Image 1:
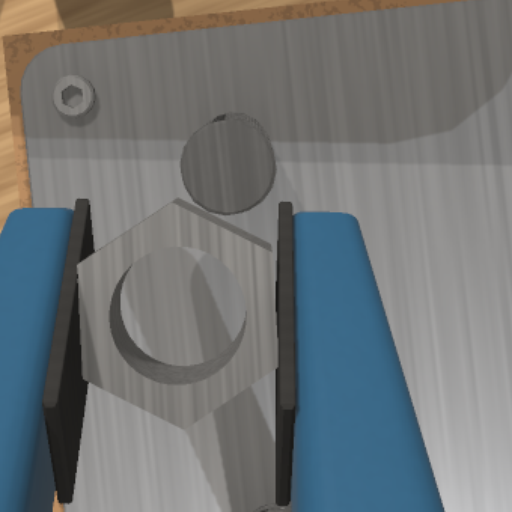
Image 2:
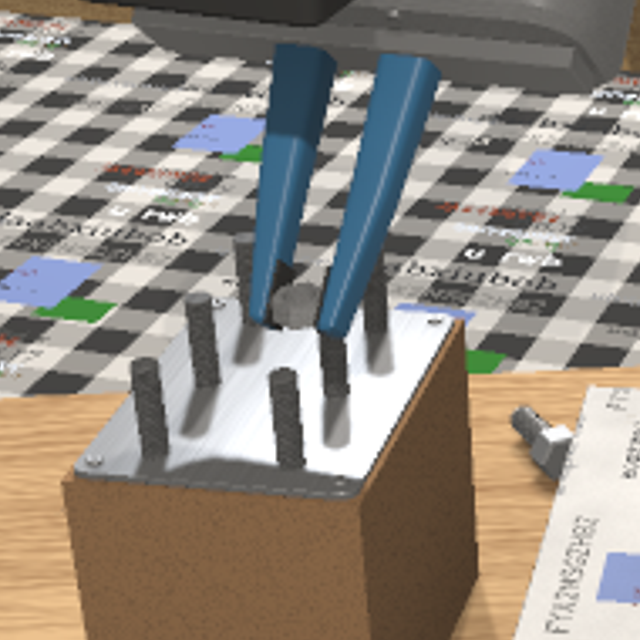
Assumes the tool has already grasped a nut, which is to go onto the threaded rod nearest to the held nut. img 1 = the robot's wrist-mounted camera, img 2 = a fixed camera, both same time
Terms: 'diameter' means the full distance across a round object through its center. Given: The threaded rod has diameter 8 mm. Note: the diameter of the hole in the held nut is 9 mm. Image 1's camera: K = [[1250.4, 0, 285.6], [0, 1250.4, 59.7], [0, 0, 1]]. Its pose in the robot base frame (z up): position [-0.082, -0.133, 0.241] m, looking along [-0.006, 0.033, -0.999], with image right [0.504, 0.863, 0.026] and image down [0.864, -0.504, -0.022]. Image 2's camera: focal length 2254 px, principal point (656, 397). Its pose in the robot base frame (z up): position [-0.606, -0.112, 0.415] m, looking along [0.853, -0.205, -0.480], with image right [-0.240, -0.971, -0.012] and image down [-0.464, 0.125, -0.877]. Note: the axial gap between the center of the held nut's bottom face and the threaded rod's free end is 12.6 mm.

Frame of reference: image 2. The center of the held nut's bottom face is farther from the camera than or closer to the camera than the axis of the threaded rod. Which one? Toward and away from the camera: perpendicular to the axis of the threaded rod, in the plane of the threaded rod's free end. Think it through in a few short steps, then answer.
Leading end at (301, 317), threaded rod at (282, 373)
Gap along the axis ≈ 12.6 mm
Pushed straight on, it lands at (306, 360)
Its miss has a component of 11.3 px farther from the camera
Scale that way ≈ 1.75 px/mm
Offset = 11.3 / 1.75 = 6.5 mm
Answer: farther

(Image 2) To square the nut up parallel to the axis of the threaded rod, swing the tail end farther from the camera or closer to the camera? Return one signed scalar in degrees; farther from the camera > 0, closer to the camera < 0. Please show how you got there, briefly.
Leading end at (301, 317)
10 mm back along its center line: (297, 283)
If it were straight, that would be at (298, 283)
The difference has a component of 0.6 px closer to the camera
At about 1.66 px/mm, that's 0.6 / 1.66 = 0.4 mm
Its tail end leans asin(0.4 / 10) = 2° that way, so its leading end points farther from the camera
Answer: +2

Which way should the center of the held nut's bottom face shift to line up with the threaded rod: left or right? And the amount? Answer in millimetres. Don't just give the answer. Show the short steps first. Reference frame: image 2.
Leading end at (301, 317), threaded rod at (282, 373)
Gap along the axis ≈ 12.6 mm
Pushed straight on, it lands at (306, 360)
Its miss has a component of 25.0 px right
Scale that way ≈ 3.85 px/mm
Offset = 25.0 / 3.85 = 6.5 mm
Answer: 6.5 mm left

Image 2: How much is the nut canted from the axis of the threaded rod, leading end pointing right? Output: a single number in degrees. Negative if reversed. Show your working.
Leading end at (301, 317)
10 mm back along its center line: (297, 283)
If it were straight, that would be at (298, 283)
The difference has a component of 0.7 px left
At about 3.9 px/mm, that's 0.7 / 3.9 = 0.2 mm
Its tail end leans asin(0.2 / 10) = 1° that way, so its leading end points right
Answer: +1
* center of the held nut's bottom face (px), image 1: (183, 301)
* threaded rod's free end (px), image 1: (227, 167)
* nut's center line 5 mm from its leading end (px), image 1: (179, 311)
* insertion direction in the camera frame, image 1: [-0.03, 0.02, 1.00]
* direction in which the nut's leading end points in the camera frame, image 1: [-0.03, 0.06, 1.00]
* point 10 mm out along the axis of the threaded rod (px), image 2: (278, 339)
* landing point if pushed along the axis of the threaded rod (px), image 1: (192, 275)

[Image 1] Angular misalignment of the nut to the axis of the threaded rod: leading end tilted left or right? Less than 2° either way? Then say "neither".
neither
